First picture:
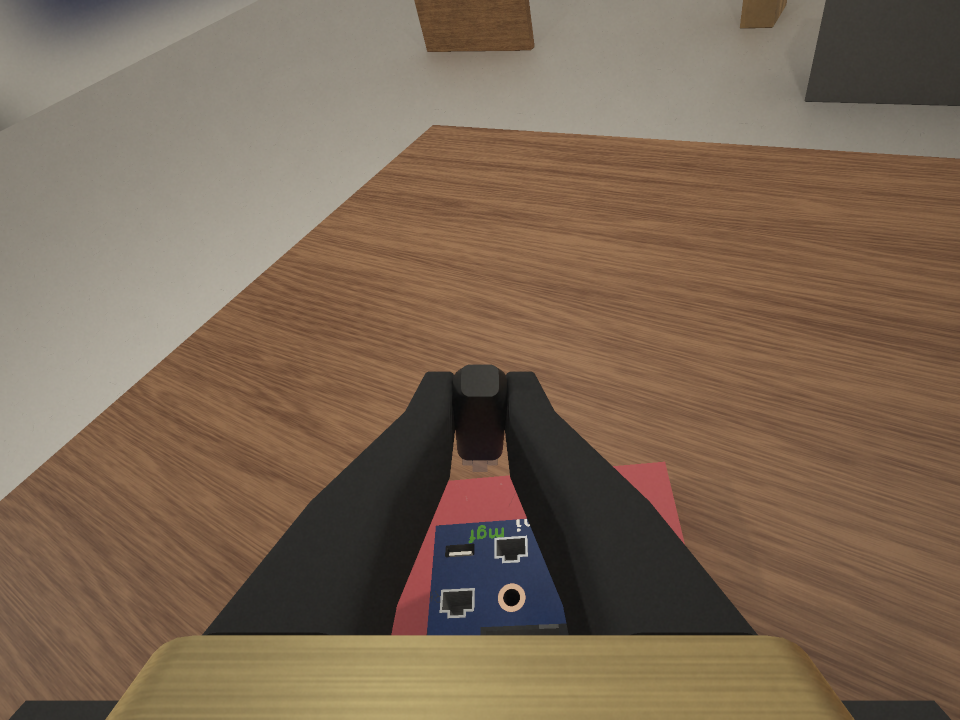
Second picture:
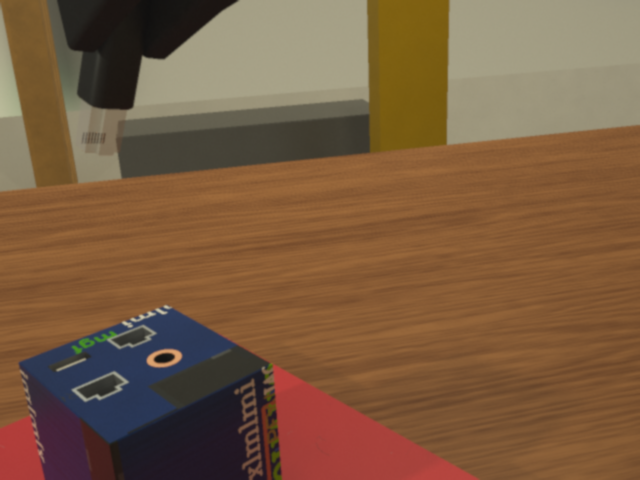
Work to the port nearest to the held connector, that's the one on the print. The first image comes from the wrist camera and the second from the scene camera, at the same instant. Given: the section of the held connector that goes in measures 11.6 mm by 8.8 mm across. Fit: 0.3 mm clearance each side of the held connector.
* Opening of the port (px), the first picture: (510, 547)
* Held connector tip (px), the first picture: (480, 456)
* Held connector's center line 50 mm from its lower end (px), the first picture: (480, 391)
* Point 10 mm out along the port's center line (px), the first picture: (506, 536)
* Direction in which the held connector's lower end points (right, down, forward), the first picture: [0.00, 0.49, 0.87]
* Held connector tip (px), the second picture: (97, 148)
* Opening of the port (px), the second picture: (131, 336)
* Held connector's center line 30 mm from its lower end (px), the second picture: (112, 52)
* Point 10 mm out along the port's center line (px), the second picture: (127, 310)
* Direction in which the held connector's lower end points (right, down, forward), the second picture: [-0.27, 0.89, 0.38]
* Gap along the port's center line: 64.2 mm
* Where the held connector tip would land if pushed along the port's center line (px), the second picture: (127, 333)
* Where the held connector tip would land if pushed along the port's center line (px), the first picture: (510, 540)
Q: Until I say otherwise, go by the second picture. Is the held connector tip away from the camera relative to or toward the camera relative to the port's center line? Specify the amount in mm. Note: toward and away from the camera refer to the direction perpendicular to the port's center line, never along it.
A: Away, 2.8 mm
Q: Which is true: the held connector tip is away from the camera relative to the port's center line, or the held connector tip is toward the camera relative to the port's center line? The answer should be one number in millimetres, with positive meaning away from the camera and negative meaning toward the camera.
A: 2.8
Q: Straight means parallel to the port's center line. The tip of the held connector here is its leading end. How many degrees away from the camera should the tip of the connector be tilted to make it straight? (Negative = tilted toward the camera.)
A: -8°
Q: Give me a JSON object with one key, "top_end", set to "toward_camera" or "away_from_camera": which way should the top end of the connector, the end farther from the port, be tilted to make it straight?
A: {"top_end": "away_from_camera"}
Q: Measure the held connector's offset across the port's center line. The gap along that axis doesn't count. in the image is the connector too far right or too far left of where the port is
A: too far left
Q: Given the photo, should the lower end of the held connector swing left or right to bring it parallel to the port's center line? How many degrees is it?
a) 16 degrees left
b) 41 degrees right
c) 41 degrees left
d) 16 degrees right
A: d
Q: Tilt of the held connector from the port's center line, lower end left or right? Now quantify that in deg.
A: Left, 16 degrees
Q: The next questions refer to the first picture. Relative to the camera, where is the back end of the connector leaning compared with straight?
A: Toward the camera
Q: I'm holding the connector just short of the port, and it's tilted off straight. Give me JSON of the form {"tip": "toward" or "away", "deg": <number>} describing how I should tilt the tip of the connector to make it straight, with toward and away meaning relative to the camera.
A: {"tip": "toward", "deg": 17}
